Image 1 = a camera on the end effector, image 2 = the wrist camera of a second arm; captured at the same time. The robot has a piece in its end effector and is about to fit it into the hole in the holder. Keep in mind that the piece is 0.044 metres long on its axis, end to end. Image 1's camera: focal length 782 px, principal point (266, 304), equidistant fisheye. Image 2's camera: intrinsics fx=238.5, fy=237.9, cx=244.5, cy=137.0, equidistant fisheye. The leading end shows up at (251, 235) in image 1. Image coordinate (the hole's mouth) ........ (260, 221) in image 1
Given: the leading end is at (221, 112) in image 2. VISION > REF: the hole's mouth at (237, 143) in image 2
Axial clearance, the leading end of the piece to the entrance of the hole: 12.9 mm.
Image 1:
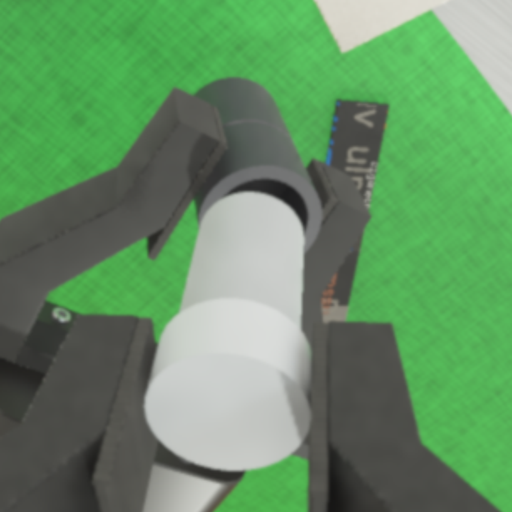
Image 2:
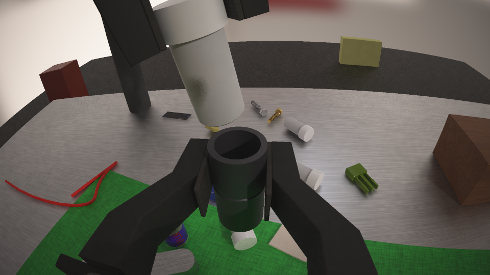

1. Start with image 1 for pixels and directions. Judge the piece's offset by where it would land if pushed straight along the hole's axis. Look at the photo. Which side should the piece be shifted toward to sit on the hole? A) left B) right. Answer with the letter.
B

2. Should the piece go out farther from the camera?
Yes

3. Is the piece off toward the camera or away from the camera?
toward the camera
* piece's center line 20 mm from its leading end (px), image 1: (242, 303)
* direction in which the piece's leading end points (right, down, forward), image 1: [0.06, -0.60, 0.79]
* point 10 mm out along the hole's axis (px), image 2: (236, 122)
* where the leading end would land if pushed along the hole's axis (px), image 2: (223, 139)
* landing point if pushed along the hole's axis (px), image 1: (241, 199)

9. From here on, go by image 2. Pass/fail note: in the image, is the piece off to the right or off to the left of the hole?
Off to the left

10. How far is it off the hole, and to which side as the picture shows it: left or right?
5 mm to the left
